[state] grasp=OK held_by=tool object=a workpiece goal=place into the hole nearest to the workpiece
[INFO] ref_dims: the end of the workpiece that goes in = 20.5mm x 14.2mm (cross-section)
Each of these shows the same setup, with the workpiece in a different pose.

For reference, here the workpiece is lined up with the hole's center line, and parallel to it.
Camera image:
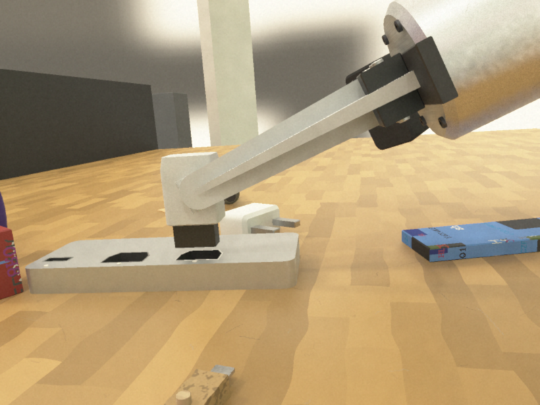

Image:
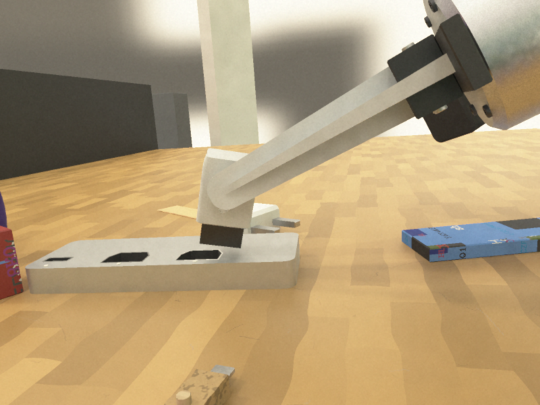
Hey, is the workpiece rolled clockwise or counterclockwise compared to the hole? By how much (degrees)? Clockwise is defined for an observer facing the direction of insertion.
11 degrees counterclockwise
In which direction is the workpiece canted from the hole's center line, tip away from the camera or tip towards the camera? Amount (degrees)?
12 degrees away
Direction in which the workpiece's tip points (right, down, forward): [-0.17, 0.92, 0.35]

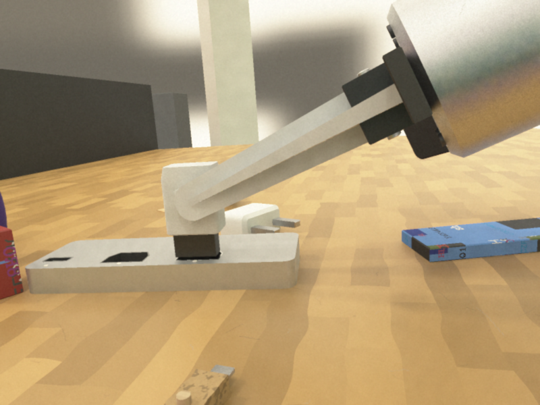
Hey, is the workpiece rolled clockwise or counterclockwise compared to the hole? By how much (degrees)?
0 degrees
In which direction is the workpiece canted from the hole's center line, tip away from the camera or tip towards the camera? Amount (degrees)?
0 degrees
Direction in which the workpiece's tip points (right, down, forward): [0.06, 0.98, 0.20]

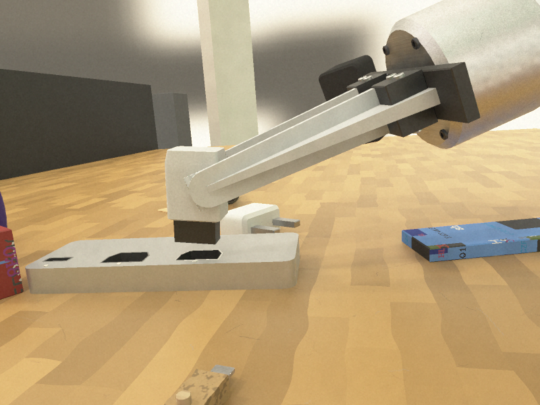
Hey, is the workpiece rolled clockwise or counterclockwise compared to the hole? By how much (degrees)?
2 degrees clockwise
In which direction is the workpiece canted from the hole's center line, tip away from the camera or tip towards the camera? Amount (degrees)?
4 degrees away
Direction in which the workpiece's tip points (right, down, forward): [-0.01, 0.97, 0.25]

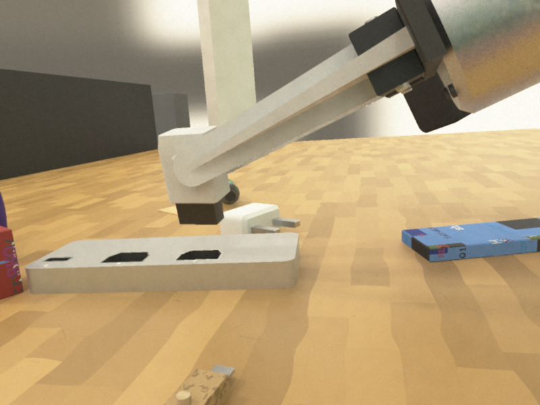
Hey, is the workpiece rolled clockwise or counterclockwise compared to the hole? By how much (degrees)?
12 degrees clockwise
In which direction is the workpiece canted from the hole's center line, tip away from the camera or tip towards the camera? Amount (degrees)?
8 degrees away
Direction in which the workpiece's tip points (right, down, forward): [0.12, 0.93, 0.34]
